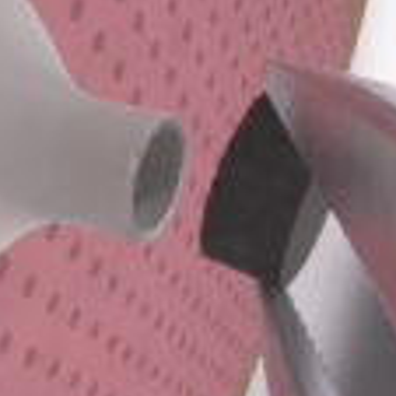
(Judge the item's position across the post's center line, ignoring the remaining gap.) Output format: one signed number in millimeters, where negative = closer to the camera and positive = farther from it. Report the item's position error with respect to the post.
4.3

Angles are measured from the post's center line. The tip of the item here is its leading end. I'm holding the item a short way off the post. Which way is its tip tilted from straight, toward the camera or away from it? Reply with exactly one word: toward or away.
toward

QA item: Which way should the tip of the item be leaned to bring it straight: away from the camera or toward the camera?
The tip should be leaned 3° away from the camera.

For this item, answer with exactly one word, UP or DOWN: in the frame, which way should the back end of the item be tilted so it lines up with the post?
UP

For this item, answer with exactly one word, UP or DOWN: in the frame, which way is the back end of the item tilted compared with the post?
DOWN

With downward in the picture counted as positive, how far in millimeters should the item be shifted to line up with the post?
+3.9 mm

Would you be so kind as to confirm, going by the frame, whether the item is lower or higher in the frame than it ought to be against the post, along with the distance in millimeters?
Higher, 3.9 mm

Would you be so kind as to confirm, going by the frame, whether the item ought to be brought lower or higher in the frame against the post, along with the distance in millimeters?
Lower, 3.9 mm
